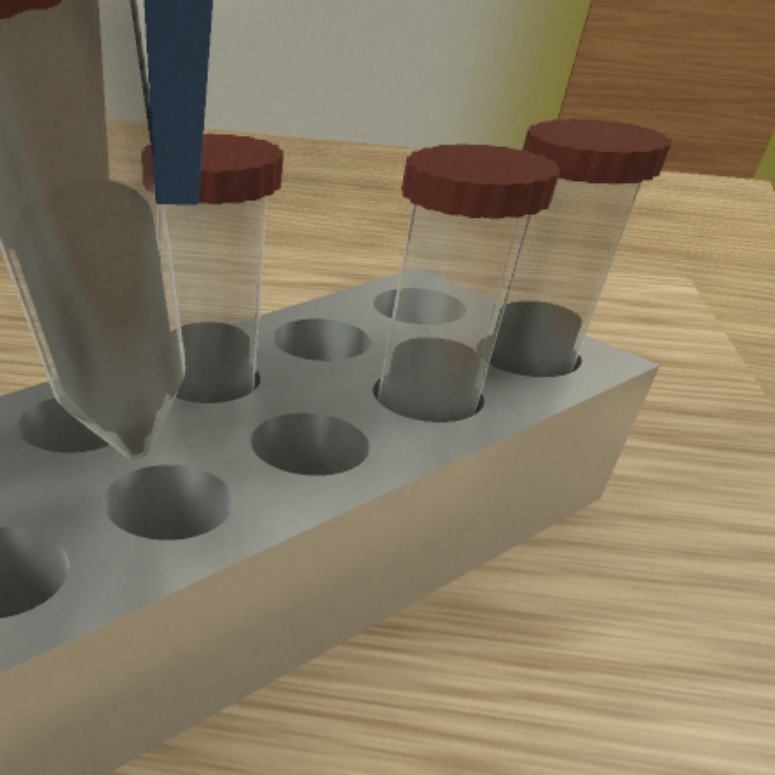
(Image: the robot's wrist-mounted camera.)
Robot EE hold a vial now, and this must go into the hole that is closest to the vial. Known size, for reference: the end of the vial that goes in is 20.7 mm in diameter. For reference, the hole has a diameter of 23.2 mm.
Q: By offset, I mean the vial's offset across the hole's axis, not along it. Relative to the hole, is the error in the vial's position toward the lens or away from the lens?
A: Away from the lens
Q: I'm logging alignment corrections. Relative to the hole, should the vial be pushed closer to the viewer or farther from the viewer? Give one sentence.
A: It should be pushed closer to the viewer.
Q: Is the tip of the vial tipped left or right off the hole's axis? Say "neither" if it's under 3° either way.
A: Right
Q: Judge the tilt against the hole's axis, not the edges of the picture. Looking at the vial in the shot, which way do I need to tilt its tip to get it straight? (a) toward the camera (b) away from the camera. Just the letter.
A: a
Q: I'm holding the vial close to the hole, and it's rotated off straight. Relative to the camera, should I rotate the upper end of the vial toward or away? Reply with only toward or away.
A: away
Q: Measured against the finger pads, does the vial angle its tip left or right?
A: Right
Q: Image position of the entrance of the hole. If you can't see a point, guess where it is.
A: (168, 500)
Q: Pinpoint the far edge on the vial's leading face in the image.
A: (135, 435)
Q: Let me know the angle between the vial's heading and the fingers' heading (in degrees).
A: 4
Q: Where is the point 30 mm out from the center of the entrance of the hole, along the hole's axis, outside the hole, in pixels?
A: (165, 334)
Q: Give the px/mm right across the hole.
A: 5.6
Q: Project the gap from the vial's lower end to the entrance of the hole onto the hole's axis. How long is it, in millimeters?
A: 9 mm
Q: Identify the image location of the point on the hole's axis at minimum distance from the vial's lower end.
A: (167, 456)
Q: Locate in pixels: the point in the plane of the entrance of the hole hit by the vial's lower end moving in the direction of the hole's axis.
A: (138, 490)
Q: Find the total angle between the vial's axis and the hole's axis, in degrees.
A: 22
